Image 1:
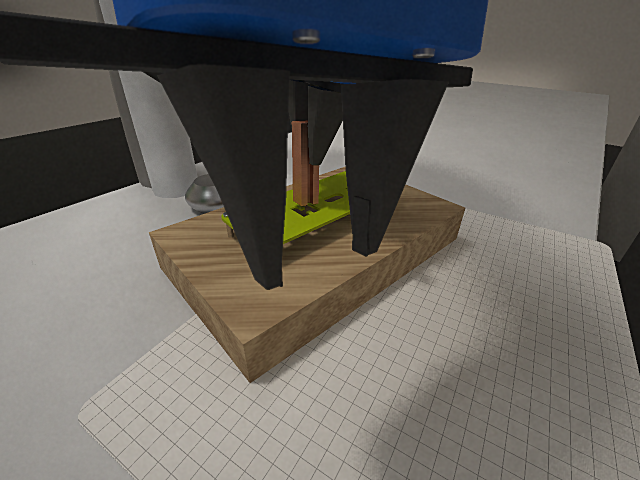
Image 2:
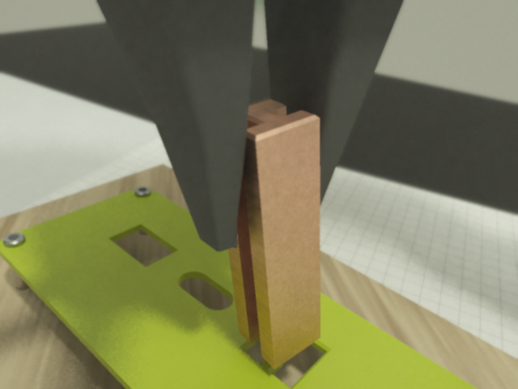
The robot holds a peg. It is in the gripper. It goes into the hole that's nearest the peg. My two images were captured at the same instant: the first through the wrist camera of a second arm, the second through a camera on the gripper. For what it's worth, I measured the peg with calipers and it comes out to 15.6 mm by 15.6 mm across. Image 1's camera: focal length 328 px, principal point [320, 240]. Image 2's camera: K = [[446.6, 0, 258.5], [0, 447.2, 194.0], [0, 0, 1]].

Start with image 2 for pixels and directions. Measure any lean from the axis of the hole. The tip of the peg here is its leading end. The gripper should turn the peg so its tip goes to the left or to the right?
So the tip goes to the left.
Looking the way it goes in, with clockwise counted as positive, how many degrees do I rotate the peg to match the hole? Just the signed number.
-12
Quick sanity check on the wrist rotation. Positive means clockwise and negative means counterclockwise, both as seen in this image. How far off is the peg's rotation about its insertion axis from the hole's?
12°
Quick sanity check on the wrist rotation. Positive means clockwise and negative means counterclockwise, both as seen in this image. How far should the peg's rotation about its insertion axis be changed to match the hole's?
-12°
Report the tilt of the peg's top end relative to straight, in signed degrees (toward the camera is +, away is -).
+3°
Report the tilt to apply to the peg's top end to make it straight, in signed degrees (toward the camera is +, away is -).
-3°
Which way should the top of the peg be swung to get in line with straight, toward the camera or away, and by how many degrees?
Away from the camera, 3°
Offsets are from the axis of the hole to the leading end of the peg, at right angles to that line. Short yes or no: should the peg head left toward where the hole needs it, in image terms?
No
